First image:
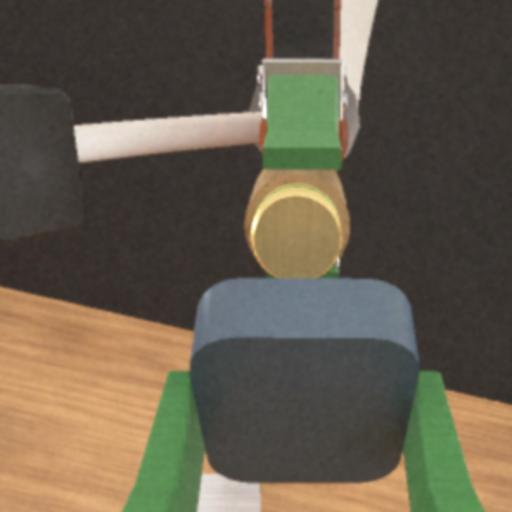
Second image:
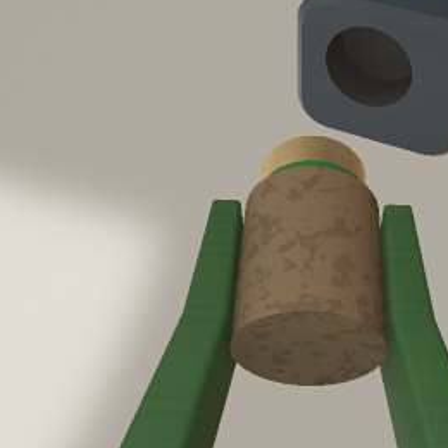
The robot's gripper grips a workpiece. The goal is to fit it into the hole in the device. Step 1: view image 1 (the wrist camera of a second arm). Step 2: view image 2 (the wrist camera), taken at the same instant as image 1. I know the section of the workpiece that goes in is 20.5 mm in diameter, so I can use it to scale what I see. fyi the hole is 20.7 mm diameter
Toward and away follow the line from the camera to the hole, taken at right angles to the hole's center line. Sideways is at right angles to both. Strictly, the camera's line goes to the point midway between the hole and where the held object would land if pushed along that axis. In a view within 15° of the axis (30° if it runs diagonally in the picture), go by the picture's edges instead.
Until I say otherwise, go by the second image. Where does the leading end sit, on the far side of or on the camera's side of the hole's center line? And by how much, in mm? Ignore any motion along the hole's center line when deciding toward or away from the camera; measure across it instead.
2 mm to the far side
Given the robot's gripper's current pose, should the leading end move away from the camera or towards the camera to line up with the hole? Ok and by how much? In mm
2 mm towards
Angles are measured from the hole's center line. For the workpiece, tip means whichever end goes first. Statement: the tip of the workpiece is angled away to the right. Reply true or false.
false
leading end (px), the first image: [296, 240]
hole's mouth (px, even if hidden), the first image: [284, 345]
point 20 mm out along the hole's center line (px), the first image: [286, 277]
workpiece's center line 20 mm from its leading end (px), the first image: [297, 218]
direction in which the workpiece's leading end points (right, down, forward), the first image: [0.01, 0.50, -0.87]
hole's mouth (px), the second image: [368, 68]
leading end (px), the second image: [313, 172]
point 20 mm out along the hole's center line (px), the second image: [336, 123]
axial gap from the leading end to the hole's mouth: 33 mm
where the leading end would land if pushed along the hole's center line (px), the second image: [368, 76]
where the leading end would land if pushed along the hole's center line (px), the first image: [295, 346]
